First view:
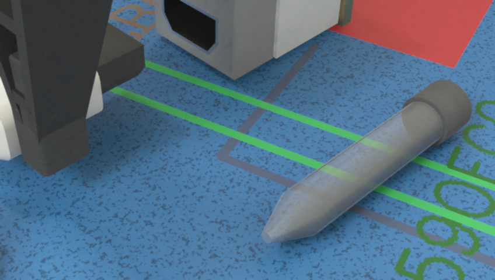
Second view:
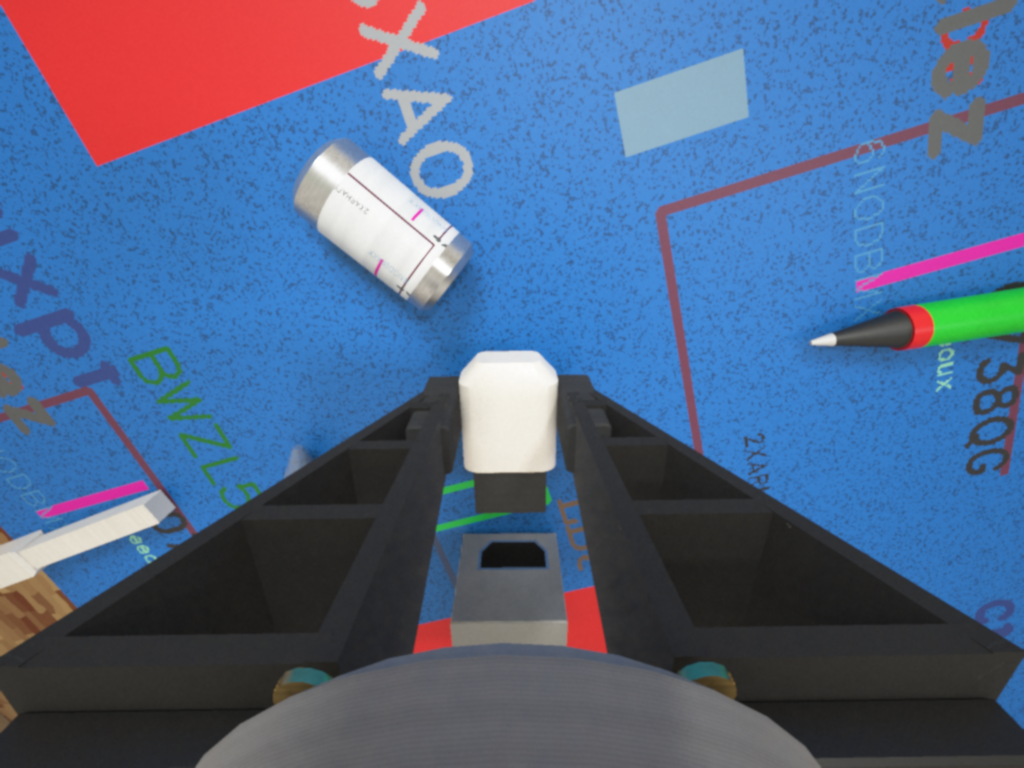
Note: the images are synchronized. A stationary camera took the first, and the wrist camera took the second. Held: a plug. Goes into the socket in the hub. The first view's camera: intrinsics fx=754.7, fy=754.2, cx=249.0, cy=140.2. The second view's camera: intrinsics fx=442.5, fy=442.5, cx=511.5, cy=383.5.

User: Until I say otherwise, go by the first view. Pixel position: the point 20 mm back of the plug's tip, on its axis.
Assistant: (61, 73)
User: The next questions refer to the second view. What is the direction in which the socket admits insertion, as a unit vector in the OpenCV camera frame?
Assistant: [0.01, 0.92, 0.39]
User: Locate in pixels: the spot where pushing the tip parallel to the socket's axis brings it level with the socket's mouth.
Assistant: (511, 563)
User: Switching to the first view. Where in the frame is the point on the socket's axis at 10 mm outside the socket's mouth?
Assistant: (165, 35)
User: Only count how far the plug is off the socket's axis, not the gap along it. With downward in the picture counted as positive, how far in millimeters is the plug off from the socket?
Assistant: -3.0 mm
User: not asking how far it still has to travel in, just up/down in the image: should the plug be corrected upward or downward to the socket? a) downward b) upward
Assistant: a
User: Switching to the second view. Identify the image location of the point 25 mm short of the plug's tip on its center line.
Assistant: (509, 437)
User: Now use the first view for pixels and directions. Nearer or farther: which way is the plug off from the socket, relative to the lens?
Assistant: Nearer
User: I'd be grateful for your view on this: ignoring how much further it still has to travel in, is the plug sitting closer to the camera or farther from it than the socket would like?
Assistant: closer
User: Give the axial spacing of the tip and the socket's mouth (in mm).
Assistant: 27.5
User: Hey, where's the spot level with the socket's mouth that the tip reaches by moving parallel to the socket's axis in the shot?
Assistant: (190, 11)
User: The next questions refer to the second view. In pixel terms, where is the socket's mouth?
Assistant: (513, 554)
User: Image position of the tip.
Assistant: (510, 501)
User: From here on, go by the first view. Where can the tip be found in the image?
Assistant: (119, 45)
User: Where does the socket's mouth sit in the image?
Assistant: (189, 23)
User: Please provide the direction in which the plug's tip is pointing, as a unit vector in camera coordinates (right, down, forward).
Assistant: [0.70, -0.45, 0.56]
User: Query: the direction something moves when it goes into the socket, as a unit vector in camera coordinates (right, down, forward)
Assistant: [0.70, -0.45, 0.56]
